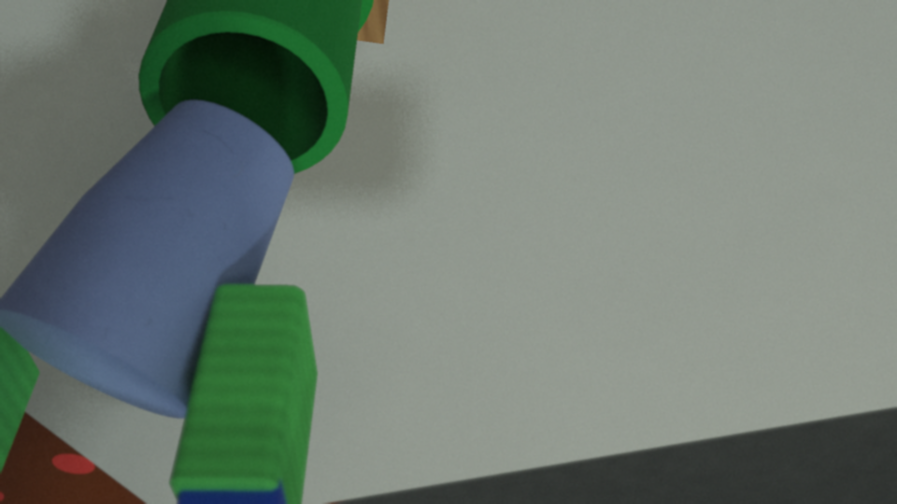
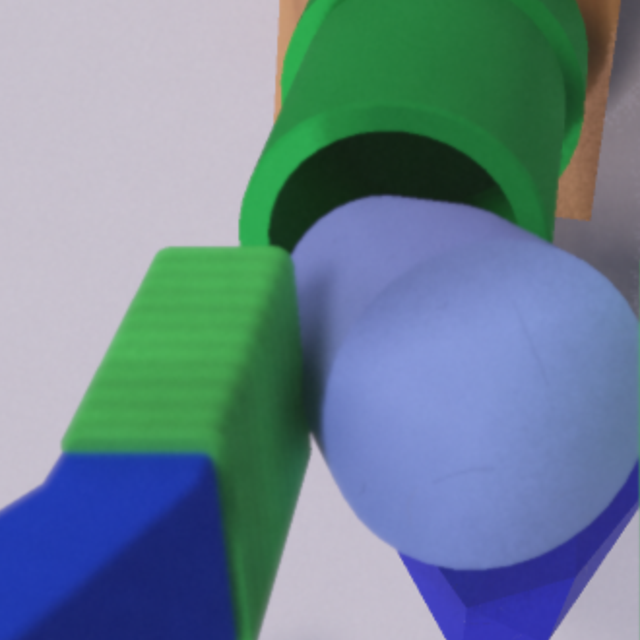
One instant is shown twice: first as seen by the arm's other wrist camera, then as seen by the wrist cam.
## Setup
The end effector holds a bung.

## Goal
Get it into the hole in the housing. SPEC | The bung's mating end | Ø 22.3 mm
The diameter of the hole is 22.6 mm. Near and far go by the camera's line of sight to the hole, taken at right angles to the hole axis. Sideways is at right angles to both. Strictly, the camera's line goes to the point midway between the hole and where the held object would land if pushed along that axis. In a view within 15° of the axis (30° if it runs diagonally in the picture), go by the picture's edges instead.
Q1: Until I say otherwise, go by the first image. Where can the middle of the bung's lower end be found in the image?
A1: (233, 147)
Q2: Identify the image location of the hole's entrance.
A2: (244, 104)
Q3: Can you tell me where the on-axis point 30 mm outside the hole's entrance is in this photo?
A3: (200, 269)
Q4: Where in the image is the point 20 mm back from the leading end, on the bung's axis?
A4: (150, 275)
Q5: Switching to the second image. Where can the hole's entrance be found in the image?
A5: (394, 246)
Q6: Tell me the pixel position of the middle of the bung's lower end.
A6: (381, 295)
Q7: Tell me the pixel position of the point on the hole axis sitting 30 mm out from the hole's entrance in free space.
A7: (346, 431)
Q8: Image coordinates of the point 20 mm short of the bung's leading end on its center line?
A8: (445, 358)
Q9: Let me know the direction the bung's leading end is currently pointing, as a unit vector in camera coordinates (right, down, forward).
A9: [-0.37, -0.20, 0.91]
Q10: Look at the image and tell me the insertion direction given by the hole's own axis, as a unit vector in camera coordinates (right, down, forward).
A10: [0.00, -0.45, 0.89]
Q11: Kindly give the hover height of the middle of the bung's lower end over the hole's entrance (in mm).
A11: 9.0
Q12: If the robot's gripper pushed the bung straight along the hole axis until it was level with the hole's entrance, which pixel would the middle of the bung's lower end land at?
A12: (394, 246)
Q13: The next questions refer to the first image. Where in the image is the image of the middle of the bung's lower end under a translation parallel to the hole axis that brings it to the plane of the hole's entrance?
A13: (244, 104)
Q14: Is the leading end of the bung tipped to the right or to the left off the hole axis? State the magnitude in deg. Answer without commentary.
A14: 16° right
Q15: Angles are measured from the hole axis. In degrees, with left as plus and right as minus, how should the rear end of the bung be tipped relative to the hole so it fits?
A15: -16°
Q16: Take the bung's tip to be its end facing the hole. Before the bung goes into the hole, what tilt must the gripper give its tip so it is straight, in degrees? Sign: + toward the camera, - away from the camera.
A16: -20°
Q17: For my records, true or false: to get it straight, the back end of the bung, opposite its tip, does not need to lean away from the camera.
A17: True
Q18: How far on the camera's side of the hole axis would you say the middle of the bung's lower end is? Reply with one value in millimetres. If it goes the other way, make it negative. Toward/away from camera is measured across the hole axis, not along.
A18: 0.0
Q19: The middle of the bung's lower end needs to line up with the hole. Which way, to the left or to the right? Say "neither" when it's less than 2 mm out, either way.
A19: neither
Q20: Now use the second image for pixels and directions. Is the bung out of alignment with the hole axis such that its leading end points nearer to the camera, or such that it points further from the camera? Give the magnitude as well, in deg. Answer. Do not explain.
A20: 19° further
